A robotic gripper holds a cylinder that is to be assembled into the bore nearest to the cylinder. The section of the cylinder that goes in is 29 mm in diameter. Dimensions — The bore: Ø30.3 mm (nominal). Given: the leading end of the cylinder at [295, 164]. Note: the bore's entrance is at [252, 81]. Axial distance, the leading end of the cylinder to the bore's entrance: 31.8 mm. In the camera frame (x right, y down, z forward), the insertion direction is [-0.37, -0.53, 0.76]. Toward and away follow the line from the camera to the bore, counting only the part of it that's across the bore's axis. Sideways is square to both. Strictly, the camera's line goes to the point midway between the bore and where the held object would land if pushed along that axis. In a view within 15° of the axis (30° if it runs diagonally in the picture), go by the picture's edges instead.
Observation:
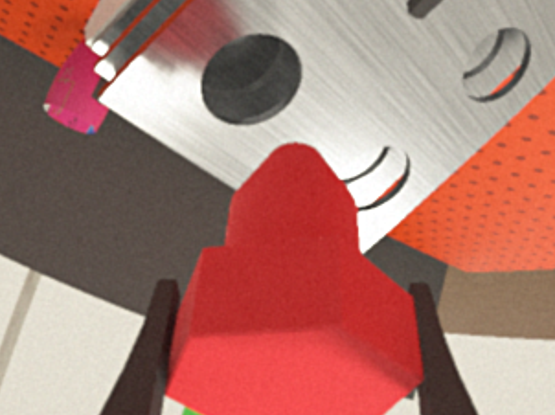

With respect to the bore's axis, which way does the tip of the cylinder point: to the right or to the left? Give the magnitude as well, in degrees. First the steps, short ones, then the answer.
Tip at [295, 164]
50 mm back along its center line: [290, 336]
If it were straight, that would be at [386, 320]
The difference has a component of 89.9 px to the left
At about 5.25 px/mm, that's 89.9 / 5.25 = 17.1 mm
Its back end leans asin(17.1 / 50) = 20° that way, so its tip points to the right
Answer: right, 20°
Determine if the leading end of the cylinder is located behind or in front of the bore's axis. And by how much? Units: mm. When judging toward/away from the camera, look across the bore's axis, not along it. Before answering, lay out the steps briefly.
Tip at [295, 164], bore at [252, 81]
Gap along the axis ≈ 31.8 mm
Pushed straight in, it lands at [257, 96]
Its miss has a component of 15.7 px away from the viewer
Scale that way ≈ 2.84 px/mm
Offset = 15.7 / 2.84 = 5.5 mm
Answer: behind, 5.5 mm
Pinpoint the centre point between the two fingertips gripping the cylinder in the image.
[292, 291]
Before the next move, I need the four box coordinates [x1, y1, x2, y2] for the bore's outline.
[200, 33, 302, 125]
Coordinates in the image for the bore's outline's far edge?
[272, 117]
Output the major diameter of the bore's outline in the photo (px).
107 px
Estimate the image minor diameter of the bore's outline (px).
87 px
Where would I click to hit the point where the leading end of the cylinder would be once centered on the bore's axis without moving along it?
[290, 148]
